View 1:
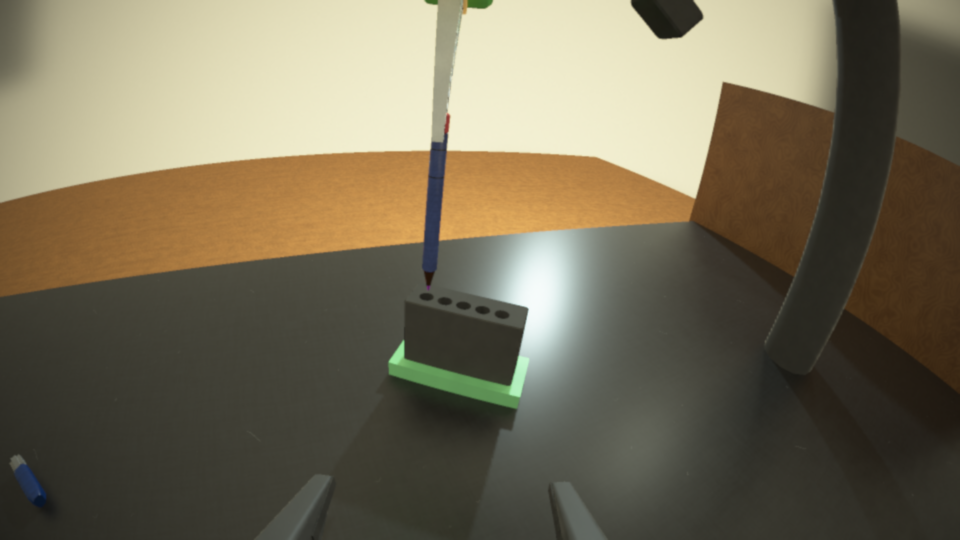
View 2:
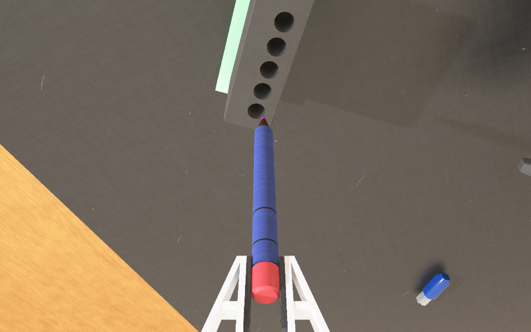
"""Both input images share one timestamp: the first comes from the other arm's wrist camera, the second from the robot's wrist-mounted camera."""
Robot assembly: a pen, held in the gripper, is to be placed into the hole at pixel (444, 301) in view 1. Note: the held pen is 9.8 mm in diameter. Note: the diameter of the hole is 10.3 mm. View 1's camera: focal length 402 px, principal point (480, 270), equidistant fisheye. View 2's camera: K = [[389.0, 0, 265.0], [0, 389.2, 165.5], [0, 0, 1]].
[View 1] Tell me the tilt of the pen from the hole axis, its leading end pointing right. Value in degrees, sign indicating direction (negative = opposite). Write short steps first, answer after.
Leading end at (428, 290)
50 mm back along its center line: (432, 220)
If it were straight, that would be at (432, 220)
The difference has a component of 0.1 px right
At about 1.63 px/mm, that's 0.1 / 1.63 = 0.1 mm
Its back end leans asin(0.1 / 50) = 0° that way
Answer: 0
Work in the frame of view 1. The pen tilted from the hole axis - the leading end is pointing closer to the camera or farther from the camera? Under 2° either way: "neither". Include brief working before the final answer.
Leading end at (428, 290)
50 mm back along its center line: (432, 220)
If it were straight, that would be at (432, 220)
The difference has a component of 0.3 px closer to the camera
At about 0.58 px/mm, that's 0.3 / 0.58 = 0.5 mm
Its back end leans asin(0.5 / 50) = 1° that way, so its leading end points farther from the camera
Answer: neither
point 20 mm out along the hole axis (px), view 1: (447, 275)
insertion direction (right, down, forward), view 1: [-0.11, 0.88, 0.46]
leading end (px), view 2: (263, 116)
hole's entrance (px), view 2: (262, 91)
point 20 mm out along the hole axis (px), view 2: (262, 109)
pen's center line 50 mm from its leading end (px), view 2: (264, 172)
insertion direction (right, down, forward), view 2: [0.00, -0.61, 0.79]
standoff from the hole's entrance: 7.8 mm
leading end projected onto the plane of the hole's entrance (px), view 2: (263, 109)
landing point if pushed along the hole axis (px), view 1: (427, 300)
